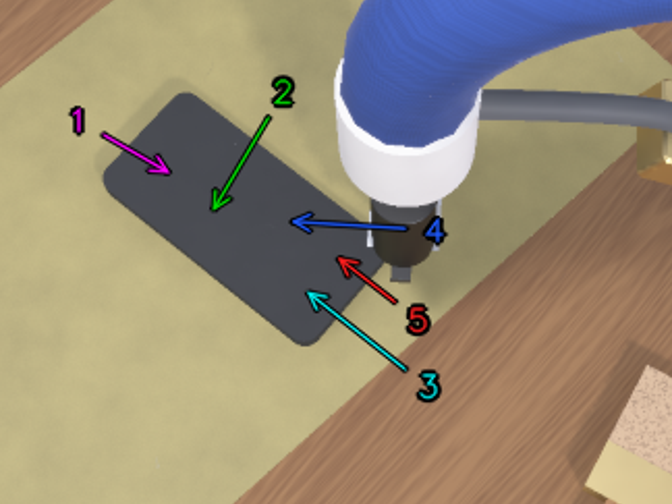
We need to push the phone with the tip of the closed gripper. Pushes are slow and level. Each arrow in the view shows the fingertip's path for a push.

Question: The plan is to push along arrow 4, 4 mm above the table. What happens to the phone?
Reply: It slides, and turns clockwise by about 15° (seen from above).
